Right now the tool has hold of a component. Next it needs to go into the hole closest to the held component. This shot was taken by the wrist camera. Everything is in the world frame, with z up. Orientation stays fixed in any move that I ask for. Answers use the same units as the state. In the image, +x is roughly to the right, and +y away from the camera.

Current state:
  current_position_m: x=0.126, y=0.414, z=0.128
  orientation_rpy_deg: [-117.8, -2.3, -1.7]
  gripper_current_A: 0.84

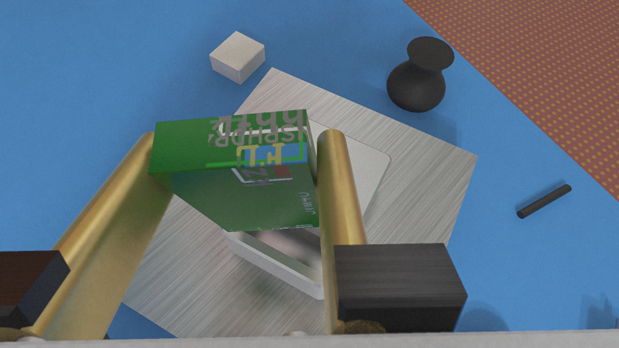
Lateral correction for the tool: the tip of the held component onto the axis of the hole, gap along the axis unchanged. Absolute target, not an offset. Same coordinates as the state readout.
x=0.130, y=0.412, z=0.128
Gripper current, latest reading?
0.84 A
